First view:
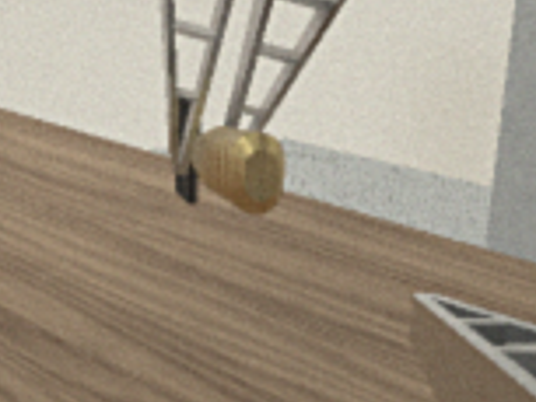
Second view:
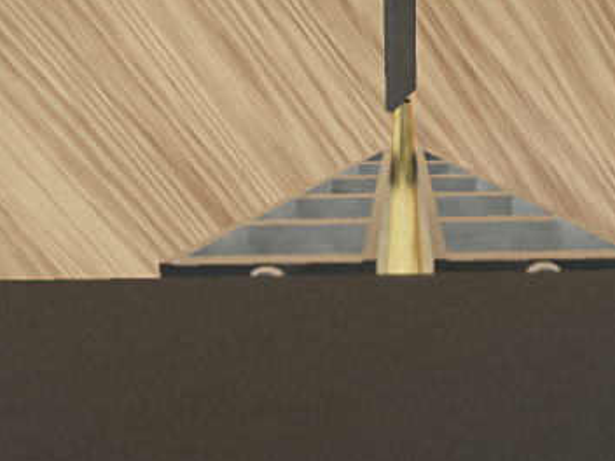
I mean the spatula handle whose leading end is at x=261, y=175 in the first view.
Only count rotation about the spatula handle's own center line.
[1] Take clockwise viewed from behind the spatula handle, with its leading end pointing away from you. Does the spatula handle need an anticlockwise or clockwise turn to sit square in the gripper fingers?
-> Anticlockwise
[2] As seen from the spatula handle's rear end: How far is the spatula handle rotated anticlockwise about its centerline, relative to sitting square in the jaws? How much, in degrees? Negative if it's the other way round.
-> -12
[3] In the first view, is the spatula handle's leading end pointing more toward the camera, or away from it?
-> Toward
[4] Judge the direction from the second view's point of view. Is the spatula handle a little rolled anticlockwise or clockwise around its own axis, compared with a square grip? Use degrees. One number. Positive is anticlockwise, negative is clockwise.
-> -12
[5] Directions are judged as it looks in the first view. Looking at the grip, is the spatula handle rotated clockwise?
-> No
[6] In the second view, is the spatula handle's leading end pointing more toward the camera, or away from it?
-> Away
